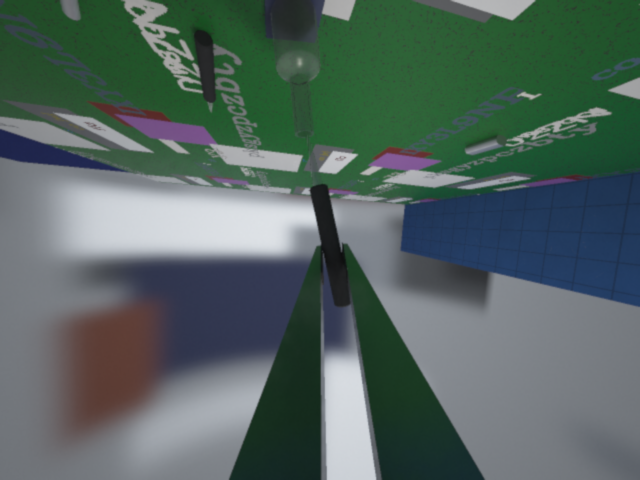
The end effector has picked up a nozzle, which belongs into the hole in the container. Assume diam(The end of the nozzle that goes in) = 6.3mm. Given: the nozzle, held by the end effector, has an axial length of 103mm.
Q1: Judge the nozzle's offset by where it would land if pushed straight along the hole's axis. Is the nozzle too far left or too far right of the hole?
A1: right
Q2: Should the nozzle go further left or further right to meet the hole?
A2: left
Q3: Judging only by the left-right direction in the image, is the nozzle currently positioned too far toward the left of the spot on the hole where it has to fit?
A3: No
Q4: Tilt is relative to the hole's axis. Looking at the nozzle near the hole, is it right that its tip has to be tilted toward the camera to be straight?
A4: Yes
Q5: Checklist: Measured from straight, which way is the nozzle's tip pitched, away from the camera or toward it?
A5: The tip is pitched 3° away from the camera.
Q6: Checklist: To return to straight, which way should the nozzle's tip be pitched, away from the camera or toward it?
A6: The tip should be pitched 3° toward the camera.
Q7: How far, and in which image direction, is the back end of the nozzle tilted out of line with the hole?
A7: 7° to the right
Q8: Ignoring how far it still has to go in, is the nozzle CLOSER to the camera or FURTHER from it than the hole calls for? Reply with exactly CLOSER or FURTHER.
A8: CLOSER
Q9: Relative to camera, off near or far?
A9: Near
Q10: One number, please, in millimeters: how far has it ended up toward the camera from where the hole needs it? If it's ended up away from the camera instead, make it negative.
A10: +7 mm
